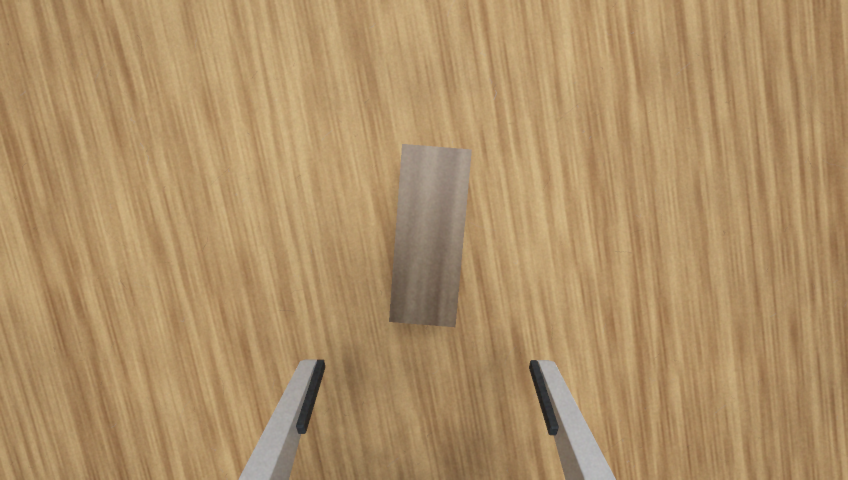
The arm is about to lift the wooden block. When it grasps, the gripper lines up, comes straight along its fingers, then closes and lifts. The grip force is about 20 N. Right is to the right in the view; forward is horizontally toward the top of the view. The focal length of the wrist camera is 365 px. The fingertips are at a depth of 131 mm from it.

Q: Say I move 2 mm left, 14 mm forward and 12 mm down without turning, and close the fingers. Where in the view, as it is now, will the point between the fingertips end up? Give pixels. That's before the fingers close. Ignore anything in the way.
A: (423, 313)

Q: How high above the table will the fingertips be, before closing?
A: 40 mm

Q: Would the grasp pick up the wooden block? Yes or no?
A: No

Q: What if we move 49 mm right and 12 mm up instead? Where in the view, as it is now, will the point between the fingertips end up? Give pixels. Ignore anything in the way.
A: (578, 379)

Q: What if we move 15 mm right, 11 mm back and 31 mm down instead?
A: (461, 357)
